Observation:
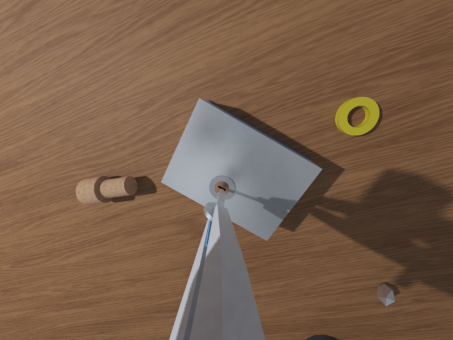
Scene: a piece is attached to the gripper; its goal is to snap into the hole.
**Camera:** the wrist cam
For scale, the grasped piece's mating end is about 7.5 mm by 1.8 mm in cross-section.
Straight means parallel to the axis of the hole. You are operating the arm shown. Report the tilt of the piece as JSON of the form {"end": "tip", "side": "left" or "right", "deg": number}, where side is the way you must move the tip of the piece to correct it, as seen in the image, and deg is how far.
{"end": "tip", "side": "right", "deg": 4}
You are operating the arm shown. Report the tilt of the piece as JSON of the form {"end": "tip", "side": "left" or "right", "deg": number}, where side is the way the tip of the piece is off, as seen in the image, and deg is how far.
{"end": "tip", "side": "left", "deg": 4}
